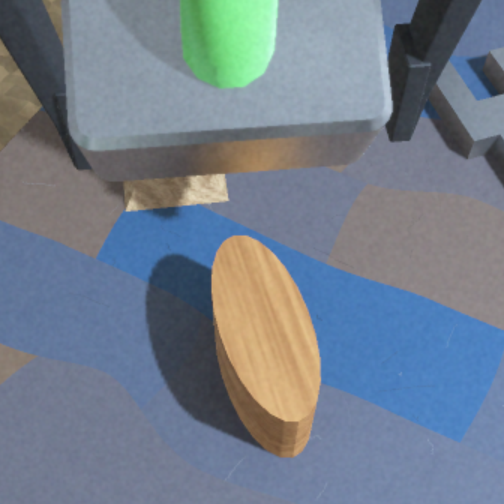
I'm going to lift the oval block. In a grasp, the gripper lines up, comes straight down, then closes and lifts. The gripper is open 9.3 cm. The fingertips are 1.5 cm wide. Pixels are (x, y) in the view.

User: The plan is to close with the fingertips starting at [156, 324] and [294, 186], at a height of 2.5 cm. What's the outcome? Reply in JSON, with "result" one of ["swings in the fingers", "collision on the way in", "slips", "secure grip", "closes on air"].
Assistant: {"result": "slips"}
